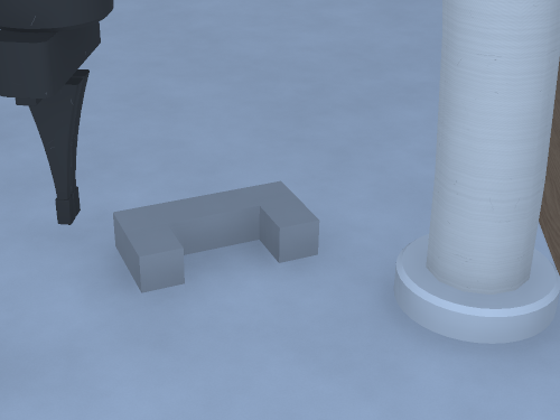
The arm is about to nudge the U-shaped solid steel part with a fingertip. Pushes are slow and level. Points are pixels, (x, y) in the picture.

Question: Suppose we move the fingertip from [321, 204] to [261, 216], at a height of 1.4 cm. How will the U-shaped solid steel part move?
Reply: It slides along with almost no turn.
